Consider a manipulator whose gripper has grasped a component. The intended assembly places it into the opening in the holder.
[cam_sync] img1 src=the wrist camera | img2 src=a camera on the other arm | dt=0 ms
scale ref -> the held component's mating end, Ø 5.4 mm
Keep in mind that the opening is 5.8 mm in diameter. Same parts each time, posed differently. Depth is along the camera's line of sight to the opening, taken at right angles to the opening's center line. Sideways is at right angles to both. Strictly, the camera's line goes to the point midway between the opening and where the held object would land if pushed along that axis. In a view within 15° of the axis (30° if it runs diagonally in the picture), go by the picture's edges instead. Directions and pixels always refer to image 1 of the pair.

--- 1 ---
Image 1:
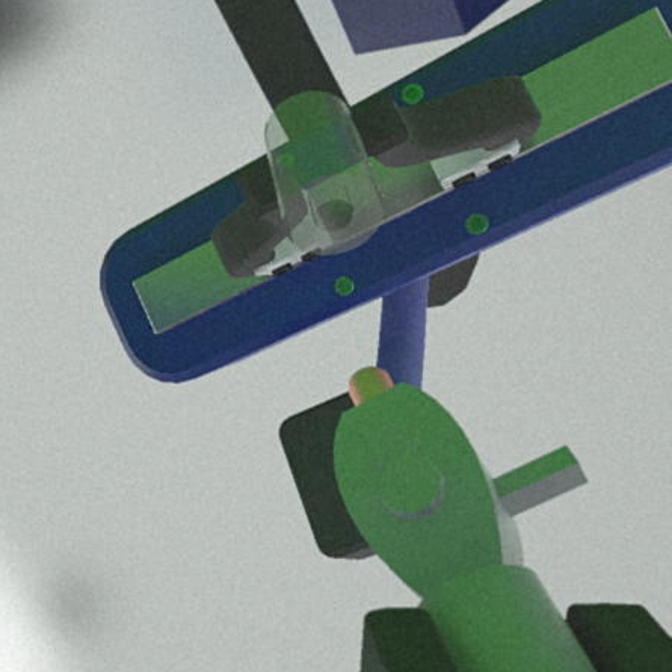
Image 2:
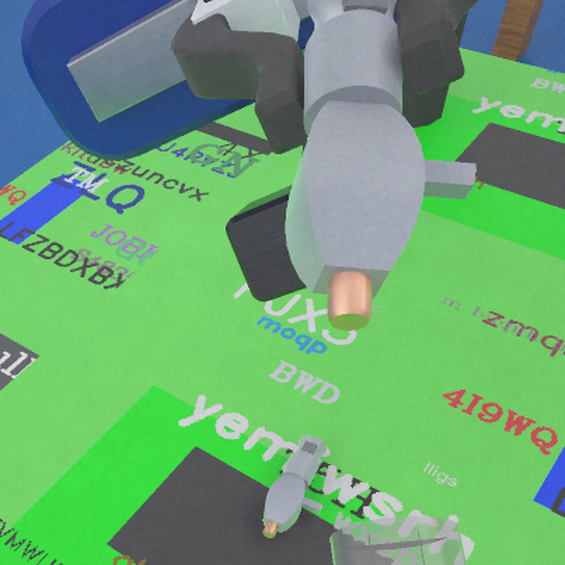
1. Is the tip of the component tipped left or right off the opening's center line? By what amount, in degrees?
8° left
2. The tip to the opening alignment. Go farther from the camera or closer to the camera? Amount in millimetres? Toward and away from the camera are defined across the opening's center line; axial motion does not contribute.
7 mm closer

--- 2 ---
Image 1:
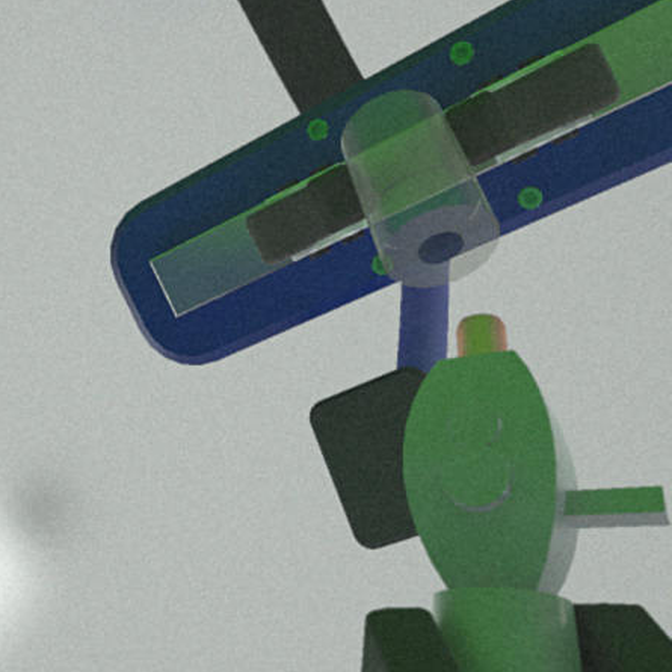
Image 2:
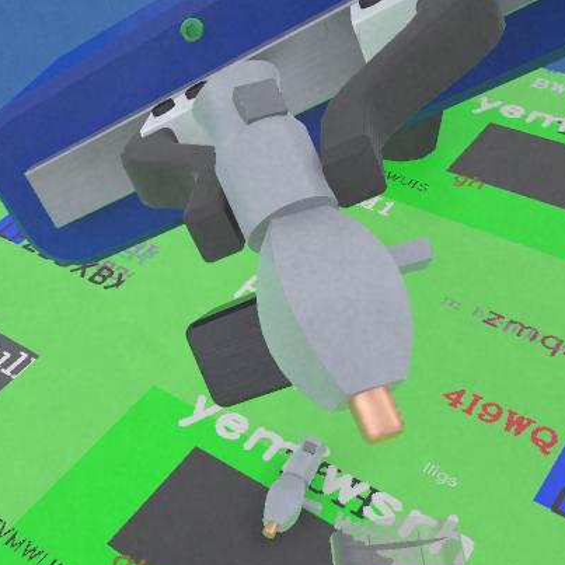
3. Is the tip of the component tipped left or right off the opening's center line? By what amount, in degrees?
16° right
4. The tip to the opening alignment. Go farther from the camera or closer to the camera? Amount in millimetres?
1 mm closer

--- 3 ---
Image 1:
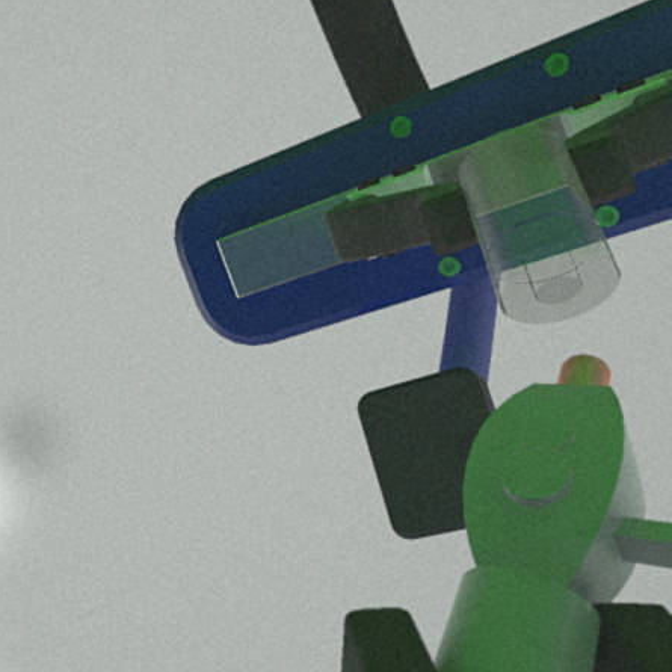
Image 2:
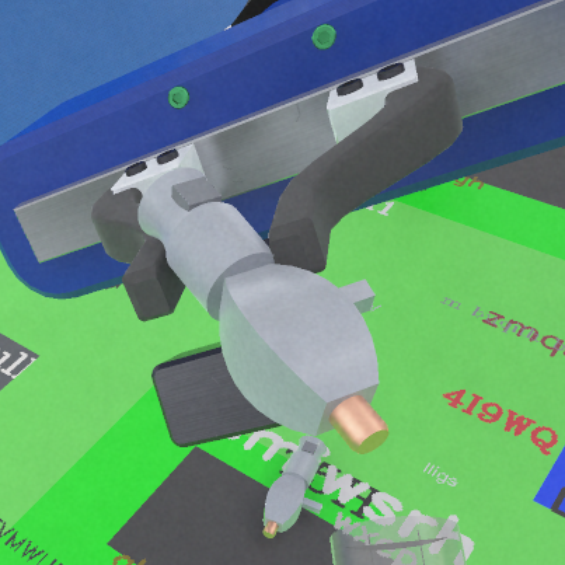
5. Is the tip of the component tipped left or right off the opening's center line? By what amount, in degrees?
23° right
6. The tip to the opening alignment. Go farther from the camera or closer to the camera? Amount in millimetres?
1 mm farther

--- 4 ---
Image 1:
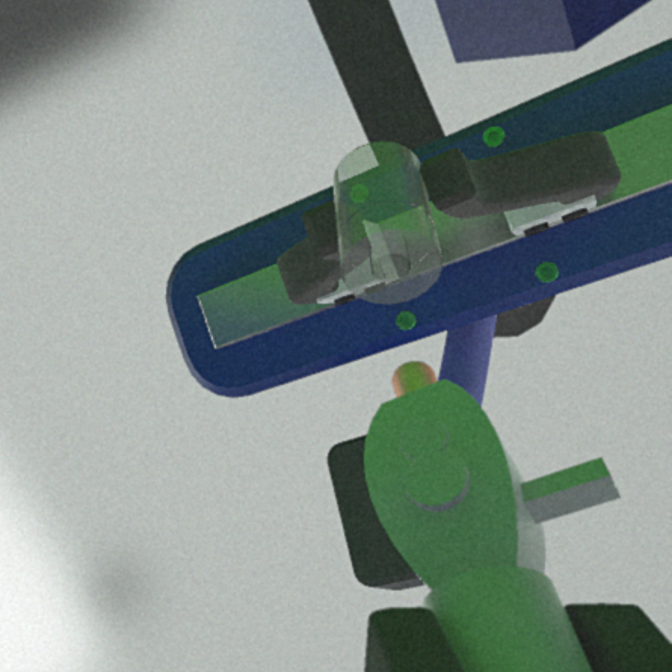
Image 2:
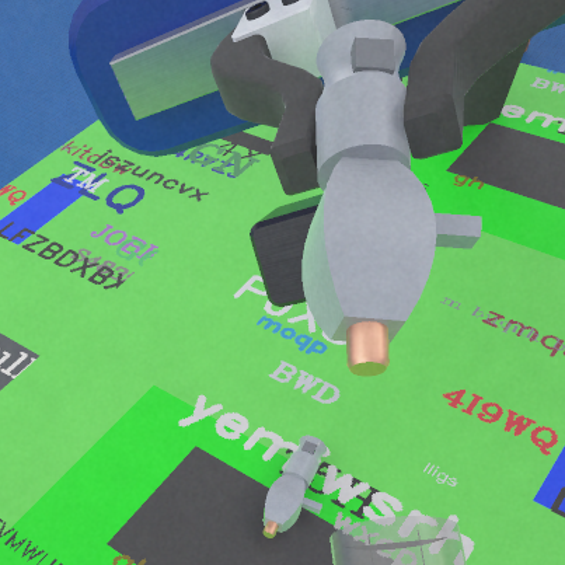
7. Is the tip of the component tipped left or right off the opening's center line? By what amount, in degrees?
7° left
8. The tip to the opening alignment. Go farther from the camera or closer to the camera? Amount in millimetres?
2 mm farther

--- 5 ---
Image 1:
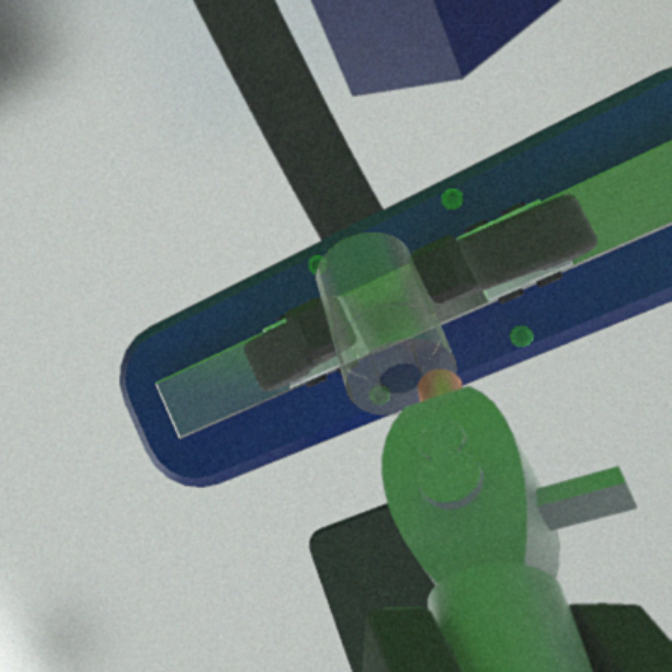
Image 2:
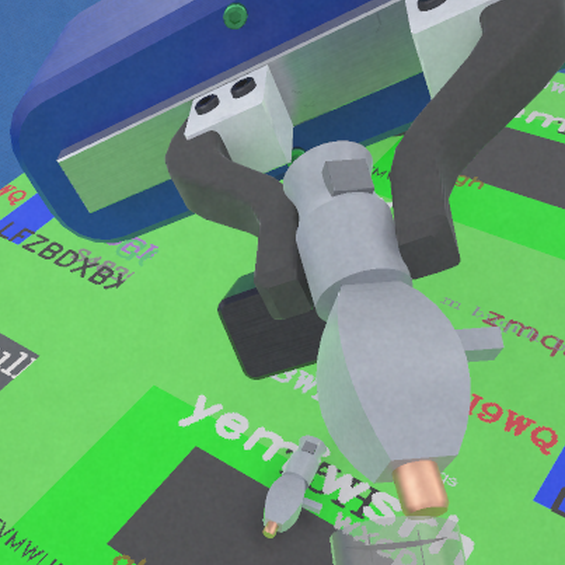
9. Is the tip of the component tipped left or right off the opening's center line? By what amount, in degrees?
5° right
